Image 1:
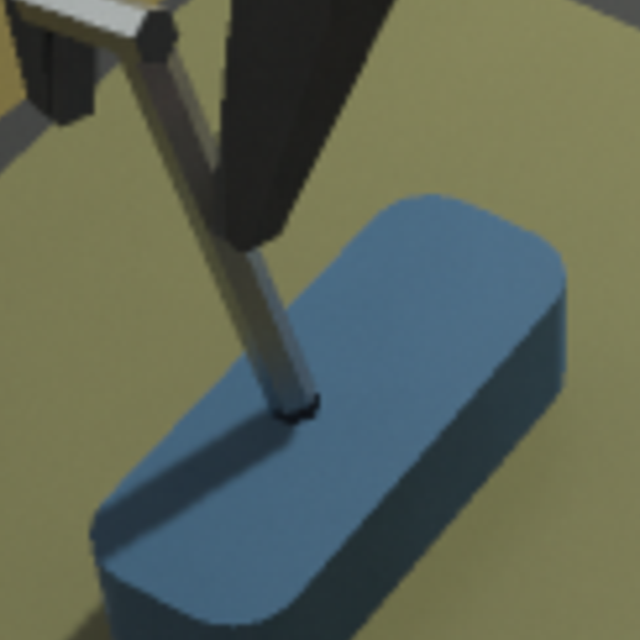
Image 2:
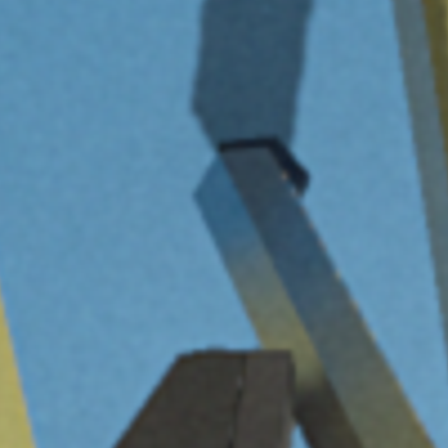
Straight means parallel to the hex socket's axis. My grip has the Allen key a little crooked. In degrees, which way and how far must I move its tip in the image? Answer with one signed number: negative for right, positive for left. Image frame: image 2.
-16°

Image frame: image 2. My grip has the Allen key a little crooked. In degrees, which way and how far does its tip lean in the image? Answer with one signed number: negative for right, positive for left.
16°

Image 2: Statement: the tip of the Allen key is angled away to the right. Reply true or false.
false

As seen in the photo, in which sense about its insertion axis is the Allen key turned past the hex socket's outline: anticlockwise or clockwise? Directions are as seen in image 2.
clockwise

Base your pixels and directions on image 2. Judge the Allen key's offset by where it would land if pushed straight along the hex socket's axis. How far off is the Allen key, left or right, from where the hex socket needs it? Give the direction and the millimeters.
0.8 mm left

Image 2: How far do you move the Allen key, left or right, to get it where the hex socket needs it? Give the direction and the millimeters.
0.8 mm right

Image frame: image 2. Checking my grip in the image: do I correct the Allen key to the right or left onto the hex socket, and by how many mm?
Right, 0.8 mm

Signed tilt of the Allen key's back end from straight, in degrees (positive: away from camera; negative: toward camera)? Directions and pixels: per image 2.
-7°

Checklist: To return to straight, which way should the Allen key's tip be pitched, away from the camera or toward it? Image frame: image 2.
The tip should be pitched 7° toward the camera.

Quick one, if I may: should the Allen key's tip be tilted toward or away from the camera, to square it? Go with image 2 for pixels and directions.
Toward
